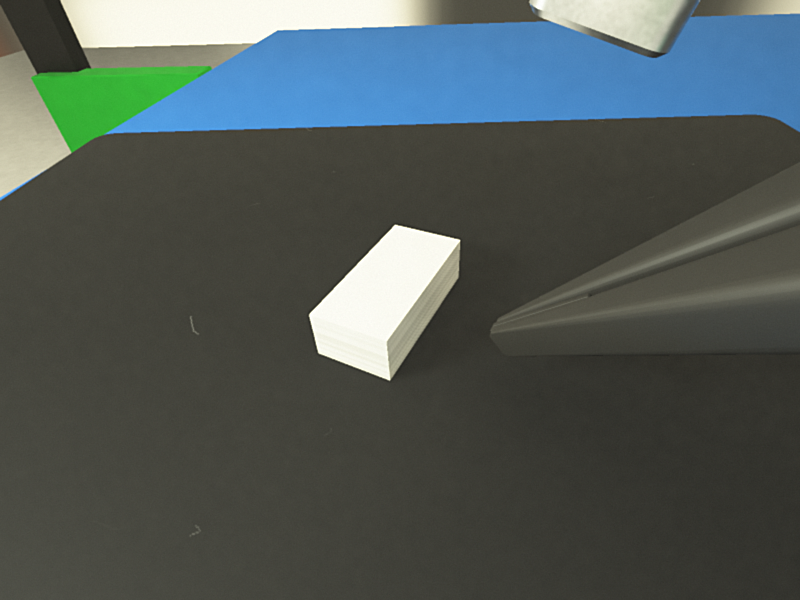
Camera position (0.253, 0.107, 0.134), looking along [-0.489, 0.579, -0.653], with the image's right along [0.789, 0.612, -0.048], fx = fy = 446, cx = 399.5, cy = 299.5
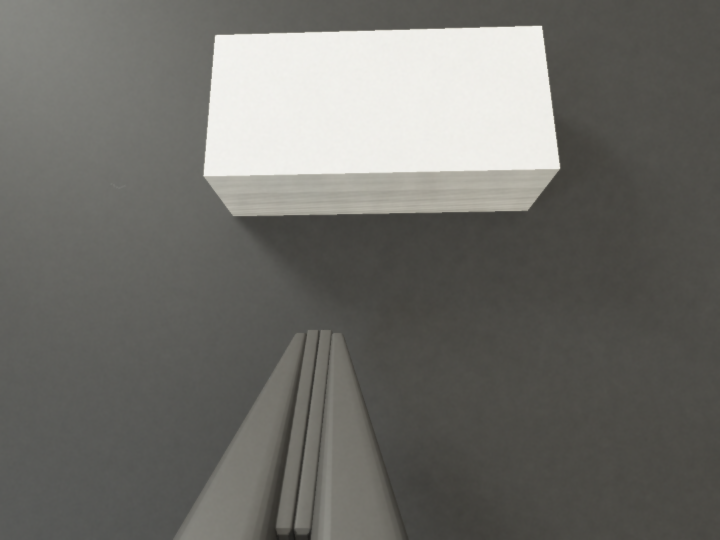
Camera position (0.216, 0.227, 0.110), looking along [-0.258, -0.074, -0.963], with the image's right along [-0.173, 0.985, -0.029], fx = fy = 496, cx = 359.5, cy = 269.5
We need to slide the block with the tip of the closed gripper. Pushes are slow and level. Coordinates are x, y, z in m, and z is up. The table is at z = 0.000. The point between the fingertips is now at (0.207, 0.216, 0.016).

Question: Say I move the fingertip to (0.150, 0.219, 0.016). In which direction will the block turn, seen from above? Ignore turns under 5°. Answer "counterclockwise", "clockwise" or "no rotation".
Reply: no rotation
